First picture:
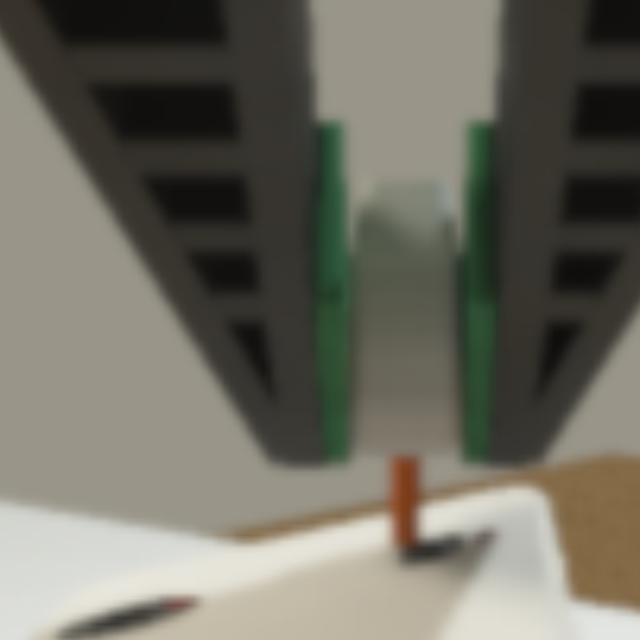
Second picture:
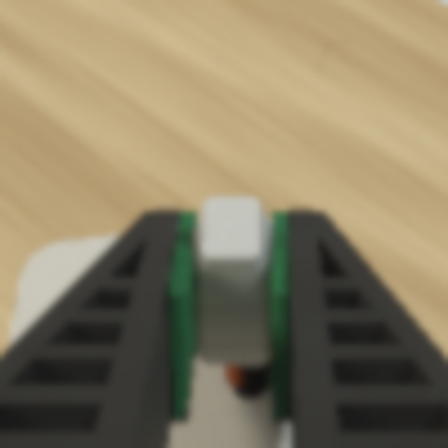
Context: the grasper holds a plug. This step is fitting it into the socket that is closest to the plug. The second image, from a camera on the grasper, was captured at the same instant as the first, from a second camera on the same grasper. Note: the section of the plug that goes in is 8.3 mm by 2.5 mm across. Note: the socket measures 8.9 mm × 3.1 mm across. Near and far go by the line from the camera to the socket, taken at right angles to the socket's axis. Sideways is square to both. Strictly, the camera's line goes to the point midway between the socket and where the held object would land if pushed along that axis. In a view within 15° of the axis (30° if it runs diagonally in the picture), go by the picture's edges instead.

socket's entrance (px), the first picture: (430, 549)
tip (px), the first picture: (405, 538)
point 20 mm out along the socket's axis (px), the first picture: (368, 291)
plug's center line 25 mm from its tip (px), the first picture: (405, 203)
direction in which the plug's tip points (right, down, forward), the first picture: [0.00, 0.99, 0.13]
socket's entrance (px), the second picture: (252, 360)
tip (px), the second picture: (236, 357)
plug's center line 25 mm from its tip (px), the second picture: (232, 236)
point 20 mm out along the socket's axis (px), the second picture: (208, 269)
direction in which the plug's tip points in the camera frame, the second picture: [0.00, 0.65, 0.76]
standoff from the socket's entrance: 1.3 mm
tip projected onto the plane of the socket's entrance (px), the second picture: (238, 363)
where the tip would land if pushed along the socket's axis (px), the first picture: (409, 554)
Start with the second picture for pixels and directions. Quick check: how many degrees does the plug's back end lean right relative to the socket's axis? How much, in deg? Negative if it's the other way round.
12
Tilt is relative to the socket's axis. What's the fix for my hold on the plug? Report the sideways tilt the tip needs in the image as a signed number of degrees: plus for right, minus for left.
12°
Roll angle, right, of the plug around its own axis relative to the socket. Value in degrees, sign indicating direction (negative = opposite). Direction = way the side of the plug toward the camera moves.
2
